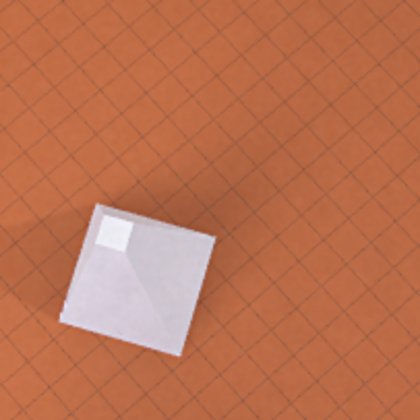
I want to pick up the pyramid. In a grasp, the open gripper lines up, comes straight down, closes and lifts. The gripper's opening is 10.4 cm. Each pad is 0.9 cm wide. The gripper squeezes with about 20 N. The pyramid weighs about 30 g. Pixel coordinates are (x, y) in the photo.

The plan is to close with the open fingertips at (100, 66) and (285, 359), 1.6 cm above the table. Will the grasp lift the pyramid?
No
